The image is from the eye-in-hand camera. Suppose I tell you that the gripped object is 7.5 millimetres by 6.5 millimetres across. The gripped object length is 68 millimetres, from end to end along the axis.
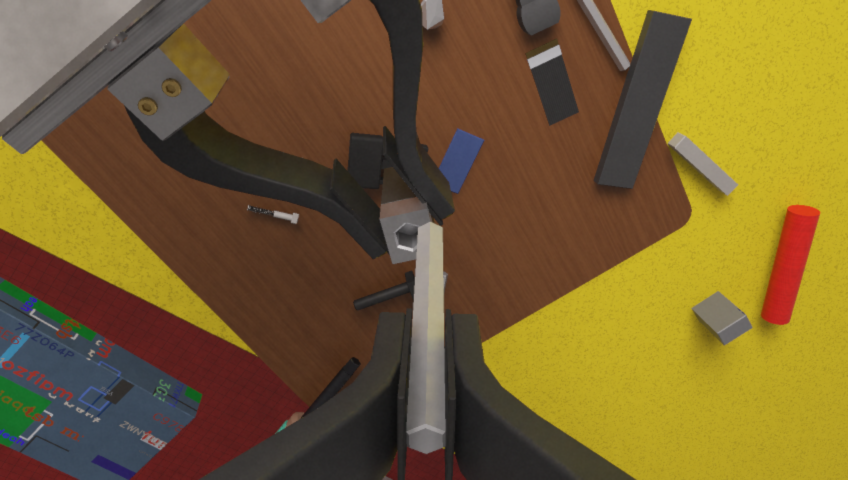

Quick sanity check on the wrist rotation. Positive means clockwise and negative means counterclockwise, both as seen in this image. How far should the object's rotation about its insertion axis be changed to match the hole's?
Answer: -11°
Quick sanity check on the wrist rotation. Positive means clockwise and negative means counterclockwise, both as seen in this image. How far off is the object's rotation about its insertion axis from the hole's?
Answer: 11°
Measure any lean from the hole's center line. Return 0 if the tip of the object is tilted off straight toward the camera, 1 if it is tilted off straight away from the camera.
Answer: 0
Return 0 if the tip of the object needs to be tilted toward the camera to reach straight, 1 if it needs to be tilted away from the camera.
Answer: 1
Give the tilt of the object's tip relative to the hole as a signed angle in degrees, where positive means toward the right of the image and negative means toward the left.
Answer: +3°
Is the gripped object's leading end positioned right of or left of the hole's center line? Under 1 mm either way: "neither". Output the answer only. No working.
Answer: Right
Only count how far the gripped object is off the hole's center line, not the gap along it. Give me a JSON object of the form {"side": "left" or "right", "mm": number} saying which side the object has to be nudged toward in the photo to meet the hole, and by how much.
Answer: {"side": "left", "mm": 5.8}
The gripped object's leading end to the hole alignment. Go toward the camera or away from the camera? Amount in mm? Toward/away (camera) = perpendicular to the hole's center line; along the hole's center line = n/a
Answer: Away, 4.1 mm
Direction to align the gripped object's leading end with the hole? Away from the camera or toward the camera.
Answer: Away
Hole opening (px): (409, 237)
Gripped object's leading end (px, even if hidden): (430, 232)
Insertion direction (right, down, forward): [-0.05, -0.46, 0.89]
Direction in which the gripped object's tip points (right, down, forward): [0.01, -0.53, 0.85]
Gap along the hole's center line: 6.5 mm
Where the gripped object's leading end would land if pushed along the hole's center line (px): (429, 222)
